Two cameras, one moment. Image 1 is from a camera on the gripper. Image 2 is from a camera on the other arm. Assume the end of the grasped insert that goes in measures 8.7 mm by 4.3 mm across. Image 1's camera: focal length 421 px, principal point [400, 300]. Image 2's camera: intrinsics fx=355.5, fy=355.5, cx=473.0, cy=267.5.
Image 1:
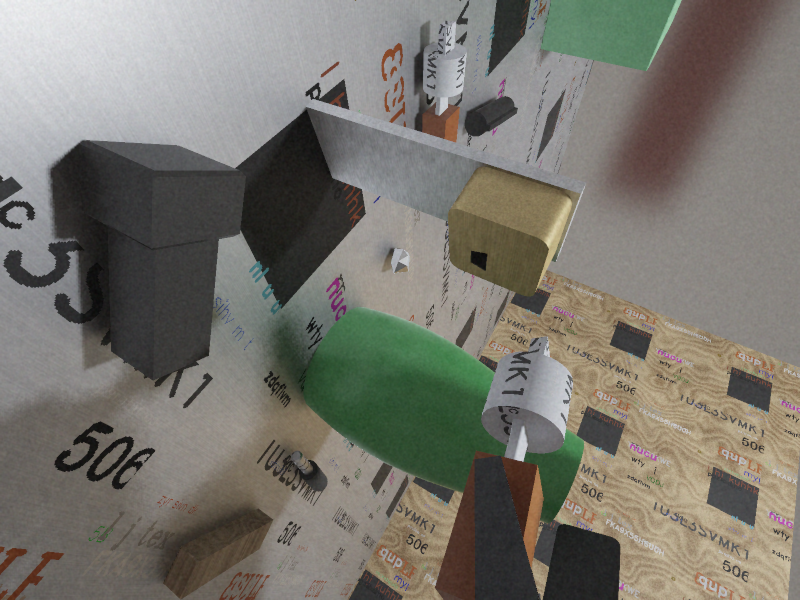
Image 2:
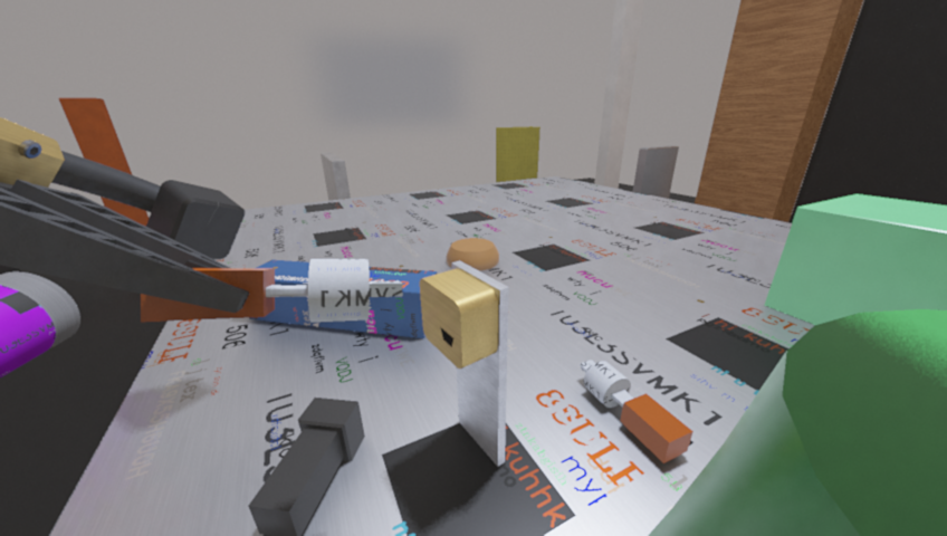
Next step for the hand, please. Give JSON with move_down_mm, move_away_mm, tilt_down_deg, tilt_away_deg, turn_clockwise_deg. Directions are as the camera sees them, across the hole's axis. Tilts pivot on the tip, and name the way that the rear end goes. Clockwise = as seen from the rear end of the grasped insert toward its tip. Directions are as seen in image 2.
{"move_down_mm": 21.4, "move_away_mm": 15.7, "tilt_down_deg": 16, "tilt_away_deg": -10, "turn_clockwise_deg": 19}
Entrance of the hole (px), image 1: [478, 259]
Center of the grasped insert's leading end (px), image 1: [540, 346]
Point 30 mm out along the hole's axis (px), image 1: [431, 341]
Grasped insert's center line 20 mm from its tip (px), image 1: [526, 407]
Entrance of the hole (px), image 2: [447, 338]
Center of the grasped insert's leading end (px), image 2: [401, 288]
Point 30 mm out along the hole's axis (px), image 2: [370, 368]
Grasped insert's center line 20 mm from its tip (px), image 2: [334, 290]
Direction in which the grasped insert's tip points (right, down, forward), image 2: [0.94, 0.00, 0.33]
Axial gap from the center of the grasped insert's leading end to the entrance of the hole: 16.9 mm
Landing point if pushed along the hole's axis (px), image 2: [445, 275]
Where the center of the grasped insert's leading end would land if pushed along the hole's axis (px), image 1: [563, 296]
